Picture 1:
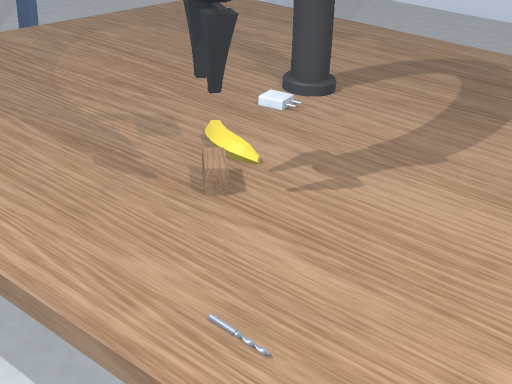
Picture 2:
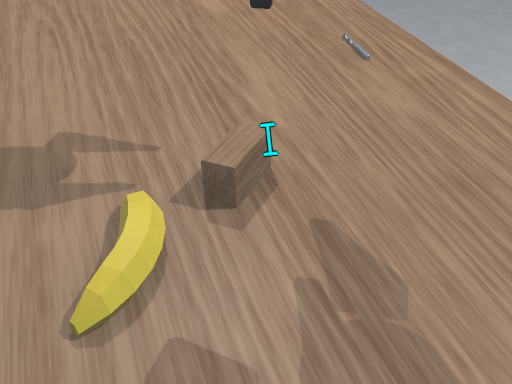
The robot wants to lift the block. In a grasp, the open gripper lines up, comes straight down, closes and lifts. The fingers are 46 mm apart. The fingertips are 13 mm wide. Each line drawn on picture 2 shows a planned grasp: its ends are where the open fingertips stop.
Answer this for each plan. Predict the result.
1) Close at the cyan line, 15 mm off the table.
A finger hits the block on the way in.
